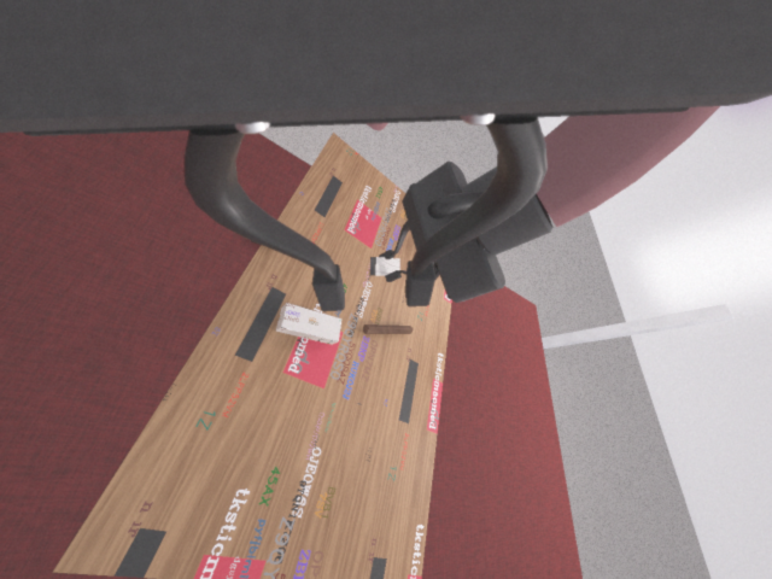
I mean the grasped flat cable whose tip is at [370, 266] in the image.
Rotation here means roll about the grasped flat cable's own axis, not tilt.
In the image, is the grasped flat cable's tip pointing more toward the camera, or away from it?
toward

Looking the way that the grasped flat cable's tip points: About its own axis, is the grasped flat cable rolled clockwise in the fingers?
no

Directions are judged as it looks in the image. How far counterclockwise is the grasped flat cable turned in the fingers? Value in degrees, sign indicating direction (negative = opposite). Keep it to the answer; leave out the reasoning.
-23.5

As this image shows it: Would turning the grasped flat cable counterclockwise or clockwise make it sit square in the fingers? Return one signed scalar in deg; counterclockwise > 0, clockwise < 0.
23.5
